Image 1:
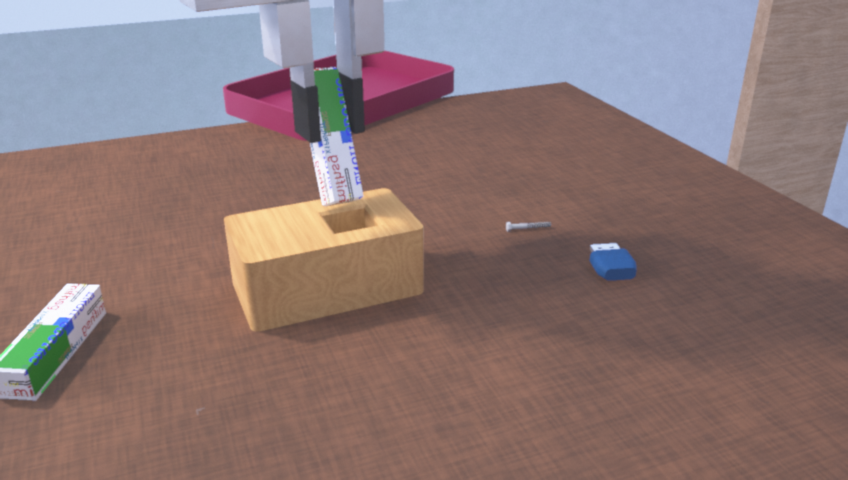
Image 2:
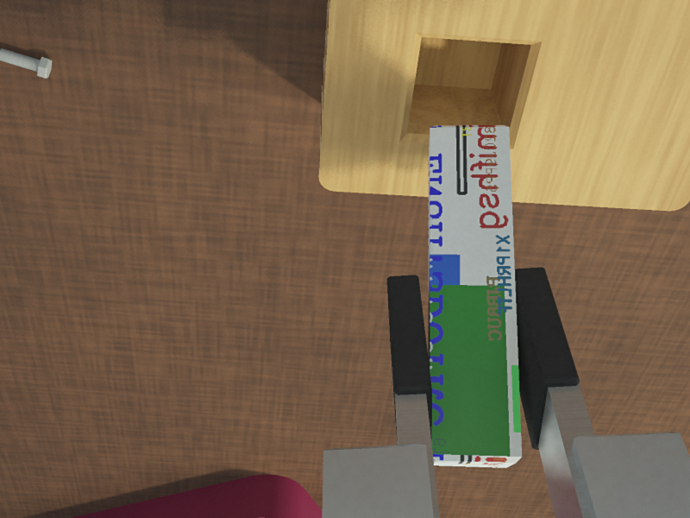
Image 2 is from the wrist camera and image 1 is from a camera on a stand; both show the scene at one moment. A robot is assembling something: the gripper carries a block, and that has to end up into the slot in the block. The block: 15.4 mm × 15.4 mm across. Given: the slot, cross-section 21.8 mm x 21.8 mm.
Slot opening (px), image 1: (350, 218)
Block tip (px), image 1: (343, 202)
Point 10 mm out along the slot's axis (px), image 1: (349, 199)
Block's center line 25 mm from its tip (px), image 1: (333, 152)
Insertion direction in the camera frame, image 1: [0.01, 0.88, 0.47]
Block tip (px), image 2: (466, 141)
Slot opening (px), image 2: (467, 94)
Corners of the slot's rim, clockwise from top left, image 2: (422, 40), (532, 48), (508, 143), (407, 136)
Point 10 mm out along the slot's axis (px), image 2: (474, 119)
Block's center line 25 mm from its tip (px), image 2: (468, 256)
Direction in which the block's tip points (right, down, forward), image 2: [0.04, -0.95, 0.32]
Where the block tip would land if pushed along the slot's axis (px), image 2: (463, 128)
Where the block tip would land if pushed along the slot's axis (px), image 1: (343, 211)

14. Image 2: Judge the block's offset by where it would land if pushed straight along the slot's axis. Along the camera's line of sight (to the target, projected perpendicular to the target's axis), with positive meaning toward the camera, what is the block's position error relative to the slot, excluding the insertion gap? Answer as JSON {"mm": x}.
{"mm": -7.7}

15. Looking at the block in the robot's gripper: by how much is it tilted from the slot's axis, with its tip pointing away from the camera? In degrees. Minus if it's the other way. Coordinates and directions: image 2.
-28

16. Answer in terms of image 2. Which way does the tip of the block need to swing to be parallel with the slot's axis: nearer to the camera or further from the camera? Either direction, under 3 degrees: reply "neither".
Further

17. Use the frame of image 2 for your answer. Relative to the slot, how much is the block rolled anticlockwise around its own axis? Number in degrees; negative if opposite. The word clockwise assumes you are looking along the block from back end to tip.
9
